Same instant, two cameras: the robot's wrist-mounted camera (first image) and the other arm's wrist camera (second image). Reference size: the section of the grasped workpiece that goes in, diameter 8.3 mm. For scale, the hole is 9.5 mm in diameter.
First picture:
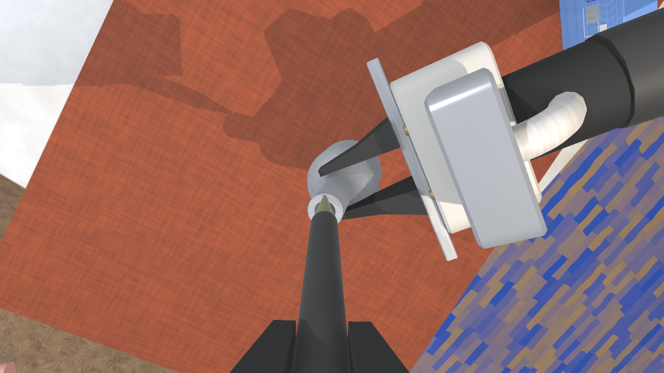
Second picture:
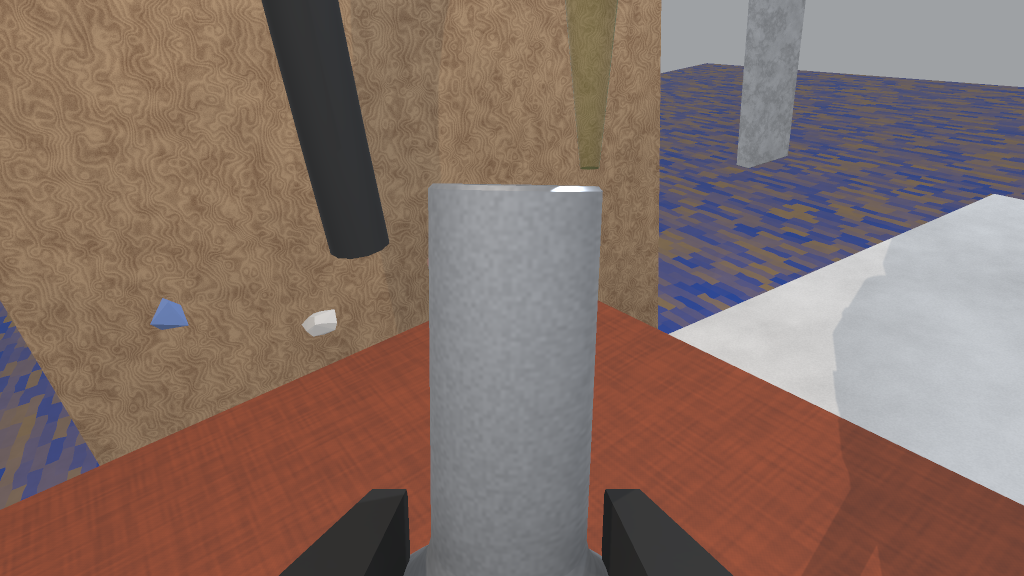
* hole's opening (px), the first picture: (324, 211)
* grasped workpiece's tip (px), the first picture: (324, 196)
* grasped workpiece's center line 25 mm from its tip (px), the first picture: (324, 214)
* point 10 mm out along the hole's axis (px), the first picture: (320, 218)
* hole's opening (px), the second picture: (515, 185)
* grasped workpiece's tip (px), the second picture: (589, 168)
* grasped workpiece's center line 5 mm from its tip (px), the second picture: (590, 107)
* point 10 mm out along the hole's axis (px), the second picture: (517, 71)
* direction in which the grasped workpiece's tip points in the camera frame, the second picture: [0.04, 0.93, 0.35]
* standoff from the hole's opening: 1.6 mm
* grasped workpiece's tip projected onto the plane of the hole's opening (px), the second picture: (588, 186)
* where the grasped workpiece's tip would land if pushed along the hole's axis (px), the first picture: (325, 195)
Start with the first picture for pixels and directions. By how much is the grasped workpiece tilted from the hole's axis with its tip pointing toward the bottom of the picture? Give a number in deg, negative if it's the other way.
1.3
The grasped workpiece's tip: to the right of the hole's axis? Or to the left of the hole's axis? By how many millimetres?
right, 0.3 mm
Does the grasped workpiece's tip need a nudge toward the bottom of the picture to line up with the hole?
yes
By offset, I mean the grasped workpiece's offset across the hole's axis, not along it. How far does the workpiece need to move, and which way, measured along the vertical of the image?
7.1 mm toward the bottom
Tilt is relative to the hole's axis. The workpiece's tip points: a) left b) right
a
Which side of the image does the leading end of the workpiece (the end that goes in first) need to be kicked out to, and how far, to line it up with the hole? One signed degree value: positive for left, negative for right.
-10.7°
